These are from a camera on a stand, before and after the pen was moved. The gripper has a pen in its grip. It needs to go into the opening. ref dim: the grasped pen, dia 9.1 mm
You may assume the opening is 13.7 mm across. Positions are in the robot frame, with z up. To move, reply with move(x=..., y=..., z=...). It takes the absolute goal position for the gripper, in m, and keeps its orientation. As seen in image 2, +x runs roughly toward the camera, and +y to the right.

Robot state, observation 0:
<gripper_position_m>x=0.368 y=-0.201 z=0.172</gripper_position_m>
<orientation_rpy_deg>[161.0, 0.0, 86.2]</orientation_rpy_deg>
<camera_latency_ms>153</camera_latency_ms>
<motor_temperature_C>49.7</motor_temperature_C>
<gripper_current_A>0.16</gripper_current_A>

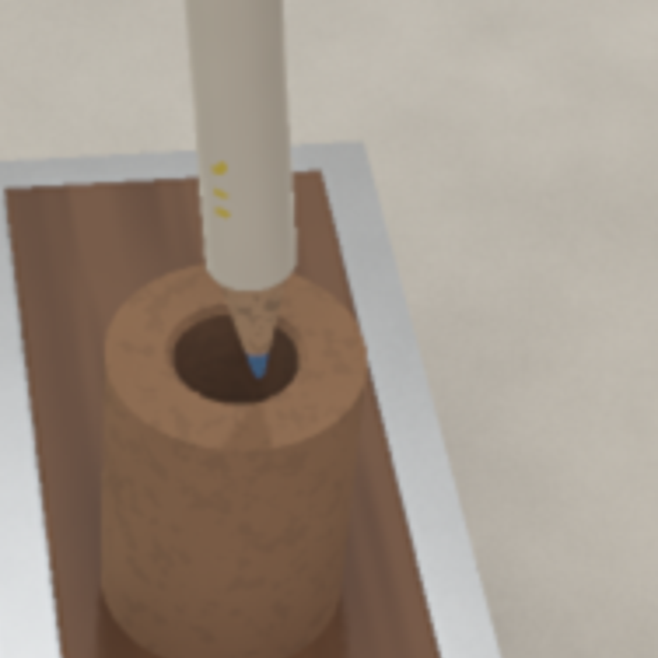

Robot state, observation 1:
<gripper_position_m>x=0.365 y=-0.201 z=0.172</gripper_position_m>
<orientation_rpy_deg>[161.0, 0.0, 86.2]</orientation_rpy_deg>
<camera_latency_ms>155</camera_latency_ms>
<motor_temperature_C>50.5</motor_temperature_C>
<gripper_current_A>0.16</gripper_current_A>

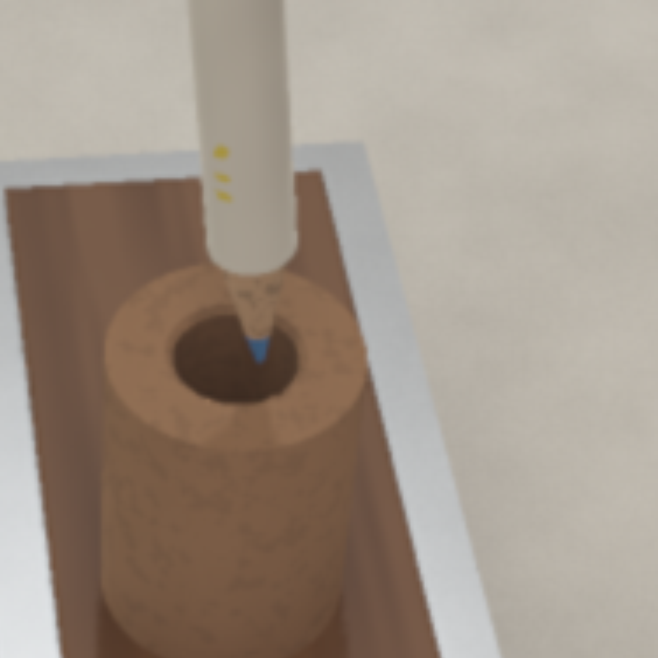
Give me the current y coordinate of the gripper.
-0.201
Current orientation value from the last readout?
[161.0, 0.0, 86.2]
